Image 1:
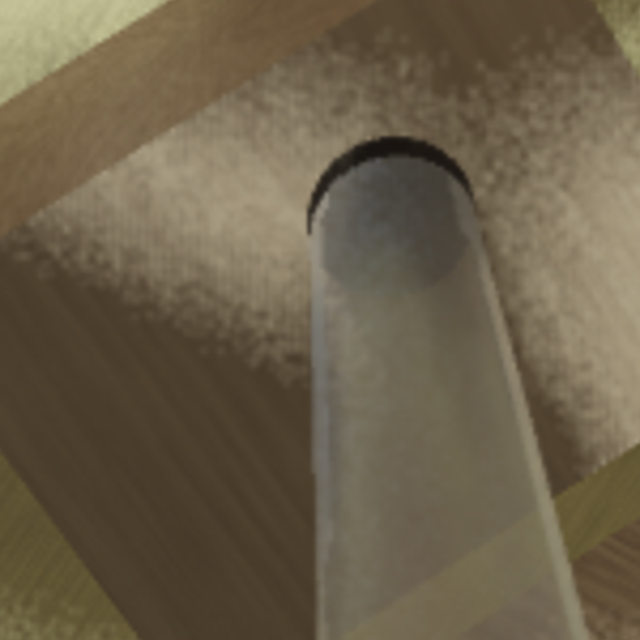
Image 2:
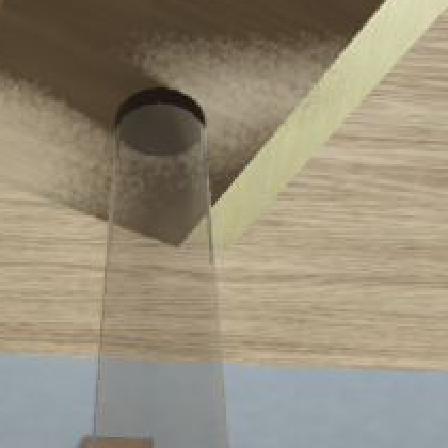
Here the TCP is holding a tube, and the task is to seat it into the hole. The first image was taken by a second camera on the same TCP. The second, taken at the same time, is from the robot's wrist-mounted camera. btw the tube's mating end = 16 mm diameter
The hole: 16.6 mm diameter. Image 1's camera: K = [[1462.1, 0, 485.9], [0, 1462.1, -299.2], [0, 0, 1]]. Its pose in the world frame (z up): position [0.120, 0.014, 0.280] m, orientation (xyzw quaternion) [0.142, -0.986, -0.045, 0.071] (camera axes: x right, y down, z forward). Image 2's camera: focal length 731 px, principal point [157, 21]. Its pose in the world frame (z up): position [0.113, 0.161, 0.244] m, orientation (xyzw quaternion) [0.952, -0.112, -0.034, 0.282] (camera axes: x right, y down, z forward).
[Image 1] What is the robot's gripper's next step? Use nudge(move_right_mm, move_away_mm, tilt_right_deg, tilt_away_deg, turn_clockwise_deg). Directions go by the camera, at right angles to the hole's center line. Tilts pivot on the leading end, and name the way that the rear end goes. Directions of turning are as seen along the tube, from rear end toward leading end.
nudge(0.0, 0.0, 0, 0, 0)

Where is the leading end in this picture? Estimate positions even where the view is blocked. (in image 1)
[393, 231]

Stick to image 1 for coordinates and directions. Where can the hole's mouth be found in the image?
[391, 217]

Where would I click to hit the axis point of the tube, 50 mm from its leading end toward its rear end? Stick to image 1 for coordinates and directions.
[447, 607]

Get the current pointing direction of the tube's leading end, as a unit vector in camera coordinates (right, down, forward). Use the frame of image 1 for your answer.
[-0.13, -0.11, 0.99]

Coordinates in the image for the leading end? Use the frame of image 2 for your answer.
[160, 135]

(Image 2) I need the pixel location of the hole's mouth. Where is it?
[160, 123]

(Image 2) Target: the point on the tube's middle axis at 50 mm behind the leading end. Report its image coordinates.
[159, 416]

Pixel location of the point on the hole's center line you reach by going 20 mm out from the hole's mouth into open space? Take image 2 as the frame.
[160, 207]

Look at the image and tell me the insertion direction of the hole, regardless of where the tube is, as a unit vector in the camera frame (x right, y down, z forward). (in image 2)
[0.00, -0.54, 0.84]

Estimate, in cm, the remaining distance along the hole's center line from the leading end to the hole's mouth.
0.3 cm

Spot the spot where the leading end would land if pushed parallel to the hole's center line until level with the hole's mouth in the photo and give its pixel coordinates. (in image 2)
[160, 123]

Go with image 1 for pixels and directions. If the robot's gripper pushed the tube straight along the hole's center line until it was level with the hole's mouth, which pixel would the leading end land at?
[391, 216]

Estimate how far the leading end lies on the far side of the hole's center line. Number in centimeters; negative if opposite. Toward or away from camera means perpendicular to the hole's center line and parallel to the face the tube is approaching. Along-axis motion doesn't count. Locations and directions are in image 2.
0.0
